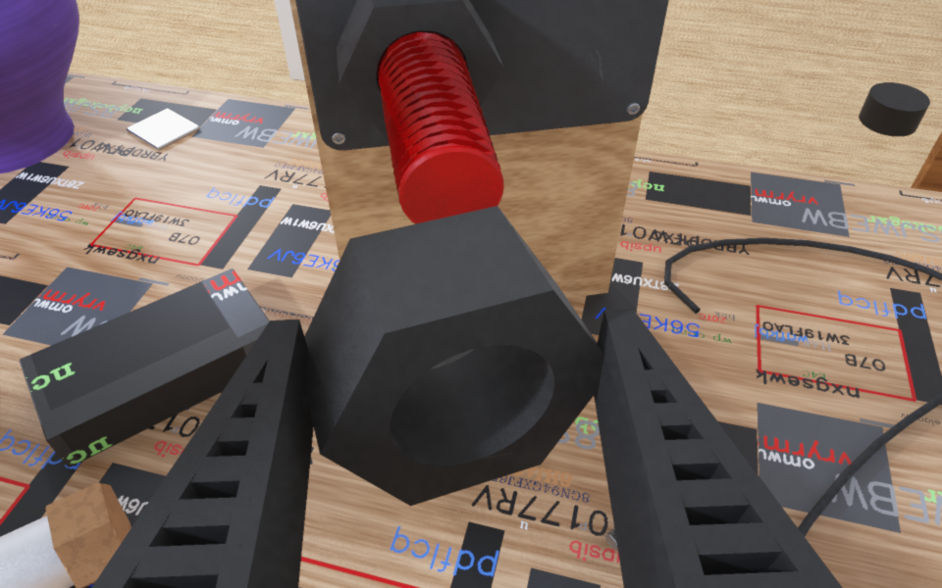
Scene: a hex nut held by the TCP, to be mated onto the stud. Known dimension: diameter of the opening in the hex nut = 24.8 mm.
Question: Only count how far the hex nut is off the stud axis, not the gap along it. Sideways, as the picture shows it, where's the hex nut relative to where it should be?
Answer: Too far left
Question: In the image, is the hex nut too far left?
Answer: Yes
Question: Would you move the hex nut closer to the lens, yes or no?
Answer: No
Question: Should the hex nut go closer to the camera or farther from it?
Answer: Farther
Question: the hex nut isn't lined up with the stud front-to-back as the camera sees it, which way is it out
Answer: forward, toward the camera
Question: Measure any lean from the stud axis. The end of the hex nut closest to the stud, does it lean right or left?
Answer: It leans left.
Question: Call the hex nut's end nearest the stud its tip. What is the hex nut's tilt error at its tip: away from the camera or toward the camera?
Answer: The tip is off by 3° away from the camera.
